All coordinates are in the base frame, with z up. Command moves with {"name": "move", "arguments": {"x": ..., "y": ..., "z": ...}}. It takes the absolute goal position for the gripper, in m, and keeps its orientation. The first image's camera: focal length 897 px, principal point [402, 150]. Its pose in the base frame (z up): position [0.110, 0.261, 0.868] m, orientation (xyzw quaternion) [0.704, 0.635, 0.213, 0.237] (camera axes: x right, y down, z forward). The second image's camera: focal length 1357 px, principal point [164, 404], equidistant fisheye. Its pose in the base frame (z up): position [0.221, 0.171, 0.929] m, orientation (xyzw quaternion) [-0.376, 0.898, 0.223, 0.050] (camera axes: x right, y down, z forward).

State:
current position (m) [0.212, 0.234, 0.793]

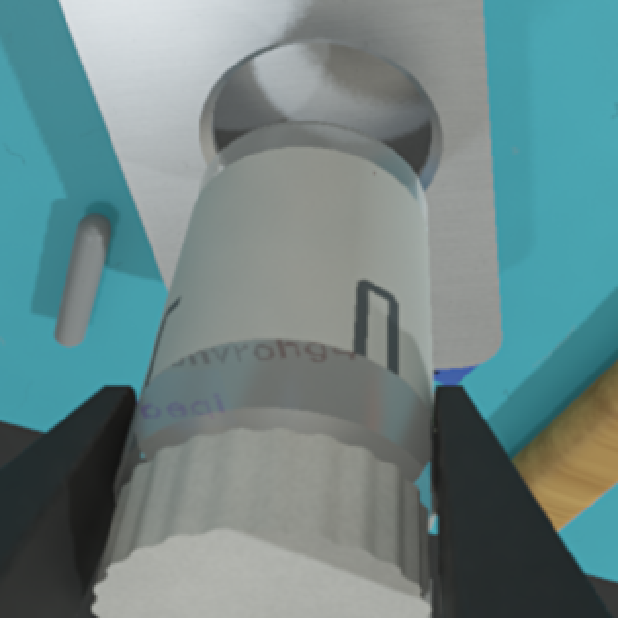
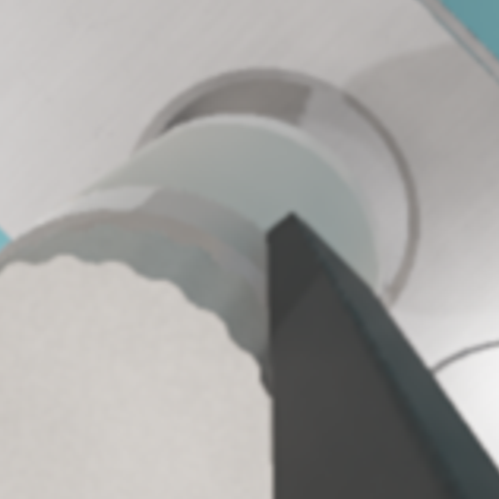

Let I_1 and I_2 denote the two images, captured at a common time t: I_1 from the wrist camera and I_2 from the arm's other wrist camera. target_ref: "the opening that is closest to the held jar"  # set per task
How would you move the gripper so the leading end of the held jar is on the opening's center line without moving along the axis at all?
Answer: {"name": "move", "arguments": {"x": 0.212, "y": 0.234, "z": 0.793}}
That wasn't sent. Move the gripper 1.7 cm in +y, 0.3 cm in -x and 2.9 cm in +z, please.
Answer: {"name": "move", "arguments": {"x": 0.209, "y": 0.251, "z": 0.822}}
